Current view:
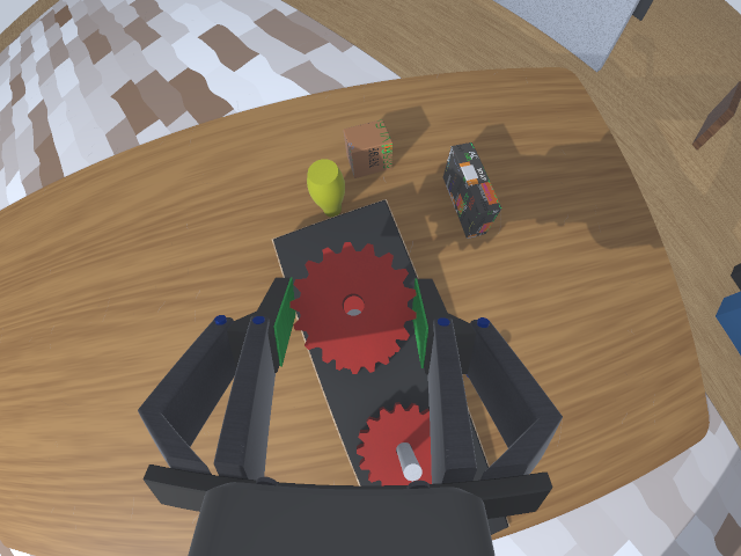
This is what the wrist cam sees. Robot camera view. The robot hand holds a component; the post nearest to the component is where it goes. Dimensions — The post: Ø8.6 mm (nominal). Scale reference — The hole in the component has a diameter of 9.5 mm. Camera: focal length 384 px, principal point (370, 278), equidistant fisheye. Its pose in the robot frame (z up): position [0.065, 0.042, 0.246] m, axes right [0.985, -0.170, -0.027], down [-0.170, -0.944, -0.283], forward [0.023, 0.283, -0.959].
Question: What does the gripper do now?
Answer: Tilt the component's rear end 3.9° up in the image, pivoting on its leading end. Move the component 5.3 mm down in the image. Then slide it straight on.
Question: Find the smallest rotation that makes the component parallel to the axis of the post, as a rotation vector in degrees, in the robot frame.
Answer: [-4, 0, 0]
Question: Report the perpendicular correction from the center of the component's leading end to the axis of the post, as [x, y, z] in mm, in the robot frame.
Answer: [-0.6, -5.3, -0.4]
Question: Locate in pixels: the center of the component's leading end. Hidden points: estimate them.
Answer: (353, 306)
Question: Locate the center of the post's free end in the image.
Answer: (354, 318)
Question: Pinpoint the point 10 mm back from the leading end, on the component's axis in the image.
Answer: (353, 304)
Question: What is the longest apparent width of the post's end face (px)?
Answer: 19 px
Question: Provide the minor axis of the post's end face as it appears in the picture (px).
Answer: 18 px
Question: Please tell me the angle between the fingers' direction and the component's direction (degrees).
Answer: 36.8°
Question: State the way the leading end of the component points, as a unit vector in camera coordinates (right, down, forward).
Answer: [-0.02, 0.14, 0.99]
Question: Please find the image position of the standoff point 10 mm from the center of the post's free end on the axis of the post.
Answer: (353, 316)
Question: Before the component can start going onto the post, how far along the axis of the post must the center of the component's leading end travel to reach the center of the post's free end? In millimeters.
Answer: Hard to tell from nearly end-on: roughly 0 to 10 mm. A side view would settle it.
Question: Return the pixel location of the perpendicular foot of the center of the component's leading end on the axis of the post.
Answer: (354, 318)
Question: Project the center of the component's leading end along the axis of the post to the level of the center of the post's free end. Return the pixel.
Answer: (354, 306)
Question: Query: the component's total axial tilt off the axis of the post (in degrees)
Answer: 4.0°
